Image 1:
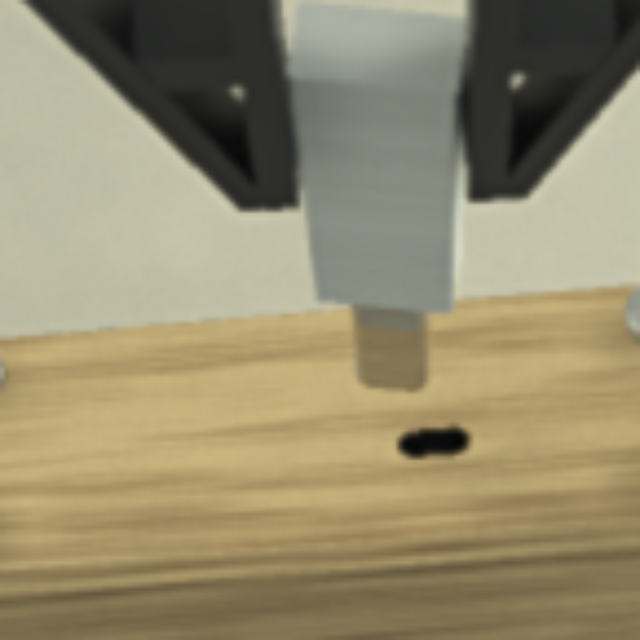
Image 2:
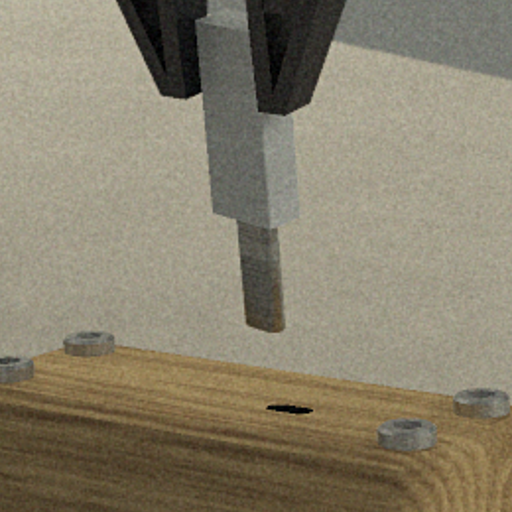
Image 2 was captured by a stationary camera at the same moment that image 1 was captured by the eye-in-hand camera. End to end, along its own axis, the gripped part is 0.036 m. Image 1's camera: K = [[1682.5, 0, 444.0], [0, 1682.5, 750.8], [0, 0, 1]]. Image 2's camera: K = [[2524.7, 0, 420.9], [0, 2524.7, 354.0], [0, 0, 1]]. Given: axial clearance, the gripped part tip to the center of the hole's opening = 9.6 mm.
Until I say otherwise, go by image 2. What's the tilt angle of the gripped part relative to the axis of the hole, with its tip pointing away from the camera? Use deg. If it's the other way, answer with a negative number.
10
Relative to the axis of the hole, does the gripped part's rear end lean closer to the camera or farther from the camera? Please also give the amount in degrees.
Closer, 10°
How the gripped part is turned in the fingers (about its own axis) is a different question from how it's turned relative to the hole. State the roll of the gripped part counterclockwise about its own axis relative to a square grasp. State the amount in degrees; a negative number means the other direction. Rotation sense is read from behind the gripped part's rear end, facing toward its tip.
-9
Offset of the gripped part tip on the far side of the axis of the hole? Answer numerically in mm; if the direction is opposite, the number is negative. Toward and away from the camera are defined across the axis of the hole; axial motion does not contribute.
1
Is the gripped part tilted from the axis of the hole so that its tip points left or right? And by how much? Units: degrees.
Right, 3°
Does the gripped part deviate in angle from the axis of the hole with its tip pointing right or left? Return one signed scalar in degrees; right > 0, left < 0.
3
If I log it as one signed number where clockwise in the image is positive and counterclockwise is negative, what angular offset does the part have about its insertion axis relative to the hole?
9°
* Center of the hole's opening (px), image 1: (434, 442)
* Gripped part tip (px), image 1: (392, 376)
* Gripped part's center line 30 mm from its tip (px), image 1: (380, 113)
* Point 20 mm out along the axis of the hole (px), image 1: (412, 267)
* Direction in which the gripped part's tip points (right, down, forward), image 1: [-0.01, 0.29, 0.96]
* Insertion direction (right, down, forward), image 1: [0.07, 0.44, 0.90]
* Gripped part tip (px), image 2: (265, 326)
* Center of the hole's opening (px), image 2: (289, 409)
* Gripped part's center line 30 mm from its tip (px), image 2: (244, 70)
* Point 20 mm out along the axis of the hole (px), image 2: (284, 235)
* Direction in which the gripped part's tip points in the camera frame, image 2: [0.05, 0.91, 0.40]
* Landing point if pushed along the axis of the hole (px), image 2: (268, 408)
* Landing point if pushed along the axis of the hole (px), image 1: (404, 453)
